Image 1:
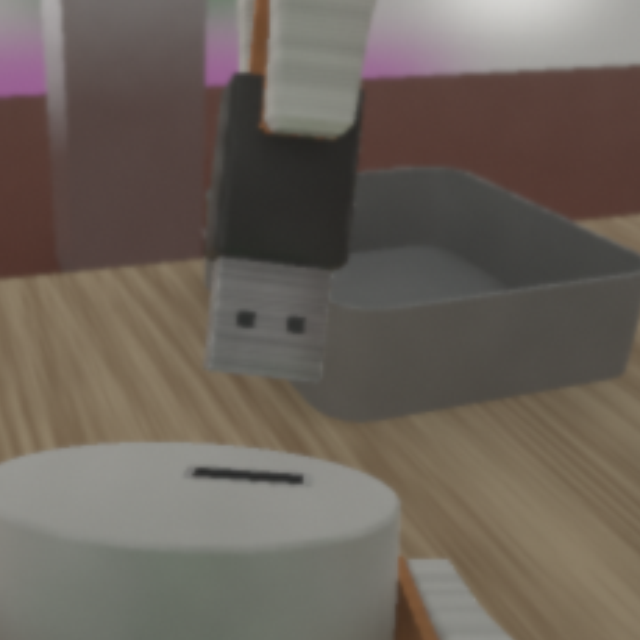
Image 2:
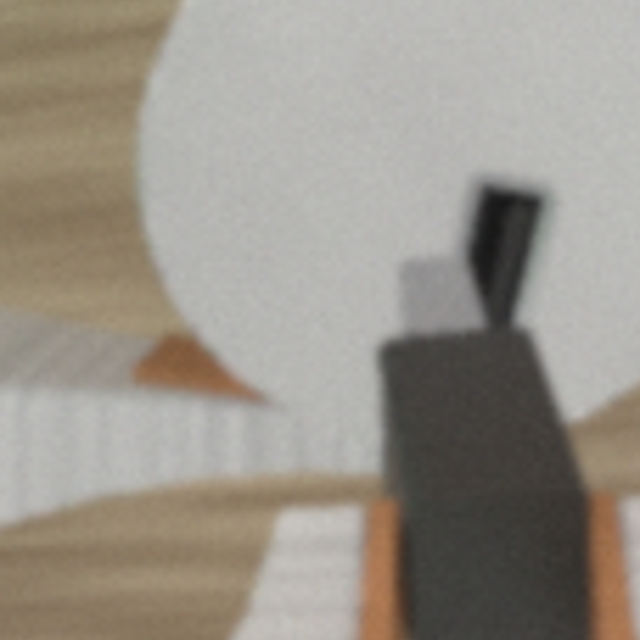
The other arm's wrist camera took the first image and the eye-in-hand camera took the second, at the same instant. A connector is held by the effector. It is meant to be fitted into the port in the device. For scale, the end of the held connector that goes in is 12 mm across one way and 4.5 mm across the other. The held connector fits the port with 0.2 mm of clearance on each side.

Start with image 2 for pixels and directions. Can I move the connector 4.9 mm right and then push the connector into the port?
Not yet. Swing the connector's tail end 5° left and 5° to the near side, pivoting on its tip. Roll it 14° clockwise, as seen from its tail end. Then make that move, and push it straight in.
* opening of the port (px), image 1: (248, 476)
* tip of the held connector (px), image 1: (260, 376)
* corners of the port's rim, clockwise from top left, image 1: (196, 467), (303, 475), (303, 485), (190, 477)
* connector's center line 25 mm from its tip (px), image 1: (285, 142)
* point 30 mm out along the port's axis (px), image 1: (259, 207)
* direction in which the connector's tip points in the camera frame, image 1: [-0.11, 0.99, -0.02]
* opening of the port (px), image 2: (495, 265)
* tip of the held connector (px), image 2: (434, 334)
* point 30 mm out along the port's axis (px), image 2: (526, 456)
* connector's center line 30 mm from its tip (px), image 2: (503, 604)
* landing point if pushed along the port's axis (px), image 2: (429, 268)
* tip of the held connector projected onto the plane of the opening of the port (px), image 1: (256, 486)
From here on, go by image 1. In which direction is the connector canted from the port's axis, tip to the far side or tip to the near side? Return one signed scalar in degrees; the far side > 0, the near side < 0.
-6
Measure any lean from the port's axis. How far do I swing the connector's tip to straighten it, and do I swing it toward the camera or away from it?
6°, away from the camera
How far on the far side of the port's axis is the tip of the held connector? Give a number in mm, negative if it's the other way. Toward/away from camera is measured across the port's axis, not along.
-4.8
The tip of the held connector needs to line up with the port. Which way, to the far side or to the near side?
far side
